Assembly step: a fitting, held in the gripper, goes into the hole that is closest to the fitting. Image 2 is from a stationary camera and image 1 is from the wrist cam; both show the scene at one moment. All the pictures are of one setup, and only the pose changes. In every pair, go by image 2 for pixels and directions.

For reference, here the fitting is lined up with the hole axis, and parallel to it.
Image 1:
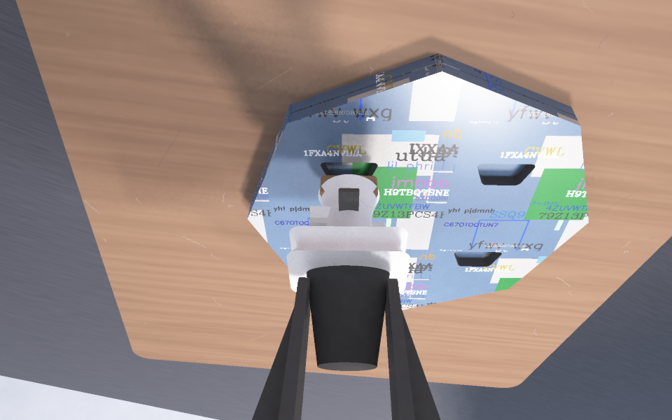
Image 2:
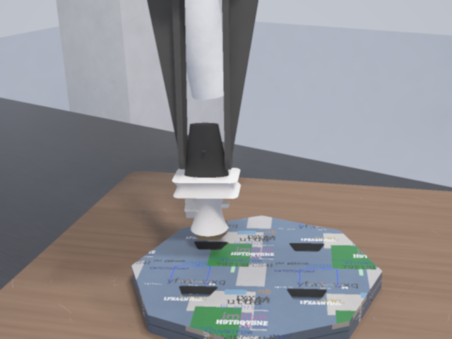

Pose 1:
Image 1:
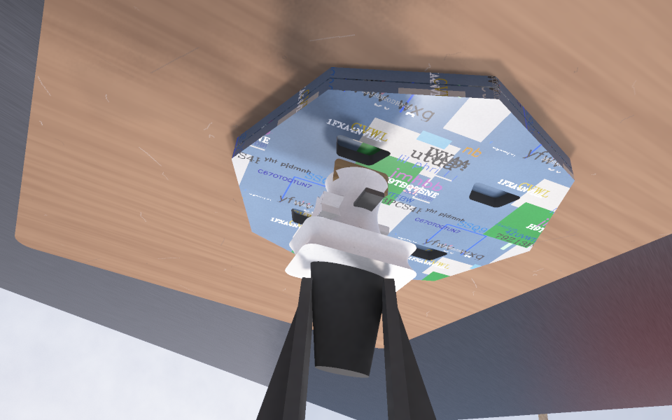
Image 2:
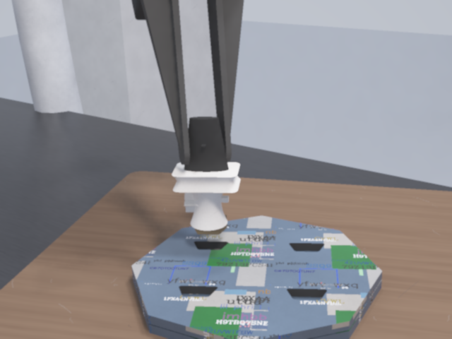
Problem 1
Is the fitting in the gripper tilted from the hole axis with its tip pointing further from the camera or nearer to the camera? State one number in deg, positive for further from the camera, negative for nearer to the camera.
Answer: 0
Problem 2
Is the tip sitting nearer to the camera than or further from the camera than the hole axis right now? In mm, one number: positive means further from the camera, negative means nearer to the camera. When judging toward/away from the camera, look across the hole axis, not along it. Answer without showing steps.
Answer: -0.3
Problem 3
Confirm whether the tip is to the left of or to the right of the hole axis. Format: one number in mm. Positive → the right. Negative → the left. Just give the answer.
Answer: -0.1
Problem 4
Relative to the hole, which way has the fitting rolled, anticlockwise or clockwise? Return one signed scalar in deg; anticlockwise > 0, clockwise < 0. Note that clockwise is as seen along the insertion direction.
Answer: 0
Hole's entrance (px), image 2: (210, 245)

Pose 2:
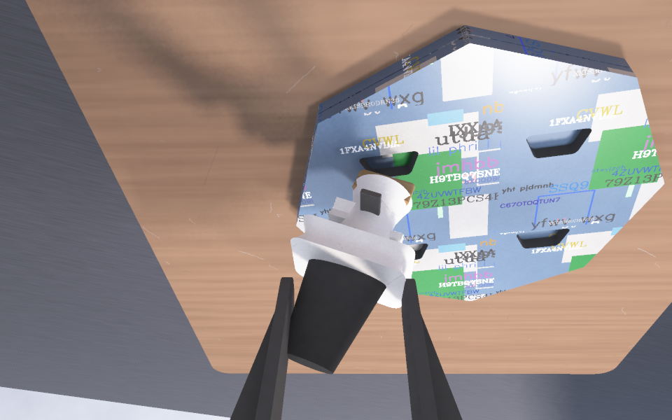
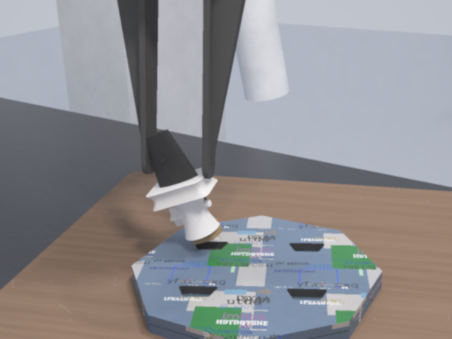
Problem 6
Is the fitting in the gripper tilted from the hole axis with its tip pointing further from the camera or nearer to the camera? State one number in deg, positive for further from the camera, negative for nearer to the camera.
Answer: -3
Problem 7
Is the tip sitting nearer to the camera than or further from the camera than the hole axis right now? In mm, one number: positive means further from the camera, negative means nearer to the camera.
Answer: -3.1
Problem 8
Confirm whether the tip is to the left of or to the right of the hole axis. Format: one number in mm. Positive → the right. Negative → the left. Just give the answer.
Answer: -2.2
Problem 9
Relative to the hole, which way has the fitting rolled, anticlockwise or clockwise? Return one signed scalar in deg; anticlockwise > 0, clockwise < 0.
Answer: -11
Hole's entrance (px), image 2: (210, 245)

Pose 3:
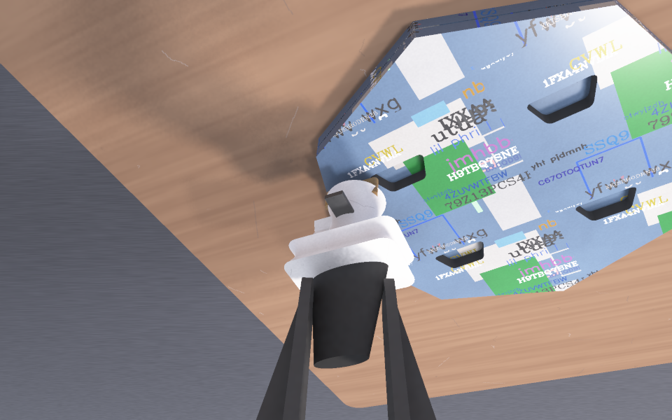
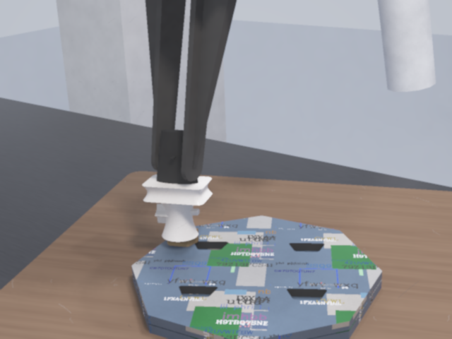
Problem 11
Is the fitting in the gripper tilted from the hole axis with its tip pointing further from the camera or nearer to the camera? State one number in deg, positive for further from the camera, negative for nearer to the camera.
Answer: -3
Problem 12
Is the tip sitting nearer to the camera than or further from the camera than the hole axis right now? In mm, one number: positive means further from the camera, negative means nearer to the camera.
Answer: +5.0
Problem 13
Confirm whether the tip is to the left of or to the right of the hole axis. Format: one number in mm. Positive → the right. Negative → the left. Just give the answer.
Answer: -18.5
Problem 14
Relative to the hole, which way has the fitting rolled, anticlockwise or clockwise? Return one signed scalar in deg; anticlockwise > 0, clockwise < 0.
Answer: -9
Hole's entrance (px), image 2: (210, 245)

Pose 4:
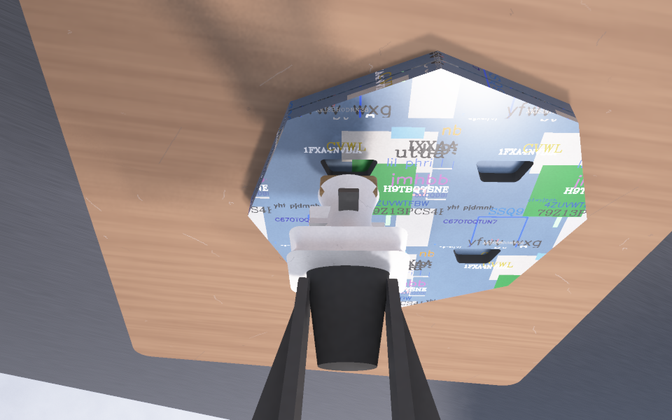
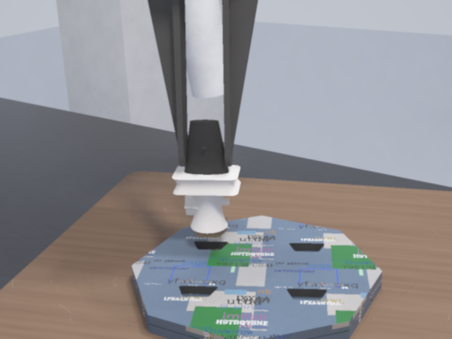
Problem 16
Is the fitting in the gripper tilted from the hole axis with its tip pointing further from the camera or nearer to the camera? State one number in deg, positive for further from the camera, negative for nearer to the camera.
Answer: 0
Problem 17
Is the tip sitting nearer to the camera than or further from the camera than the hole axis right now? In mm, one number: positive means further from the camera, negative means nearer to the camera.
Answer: 0.0
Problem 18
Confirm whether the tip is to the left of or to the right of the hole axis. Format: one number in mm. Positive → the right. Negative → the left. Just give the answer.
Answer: 0.0
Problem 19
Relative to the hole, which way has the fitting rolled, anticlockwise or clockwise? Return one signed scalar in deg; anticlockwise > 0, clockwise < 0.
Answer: 0
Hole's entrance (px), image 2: (210, 245)
